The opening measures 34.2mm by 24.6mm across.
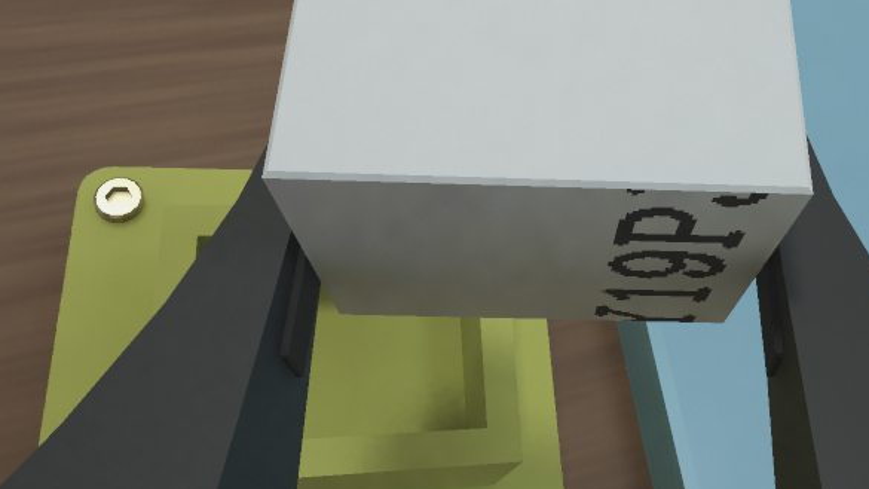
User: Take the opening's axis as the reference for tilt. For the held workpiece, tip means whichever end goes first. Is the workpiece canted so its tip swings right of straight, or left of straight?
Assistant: Right
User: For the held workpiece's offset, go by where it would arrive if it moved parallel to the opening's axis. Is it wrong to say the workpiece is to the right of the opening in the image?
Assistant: No
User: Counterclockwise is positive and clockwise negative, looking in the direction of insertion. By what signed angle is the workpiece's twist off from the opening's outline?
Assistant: -6.7°
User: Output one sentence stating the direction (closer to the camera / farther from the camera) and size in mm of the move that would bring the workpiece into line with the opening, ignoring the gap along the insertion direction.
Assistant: Move it 7 mm closer to the camera.
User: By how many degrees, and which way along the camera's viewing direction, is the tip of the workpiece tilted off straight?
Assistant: 6.5° away from the camera
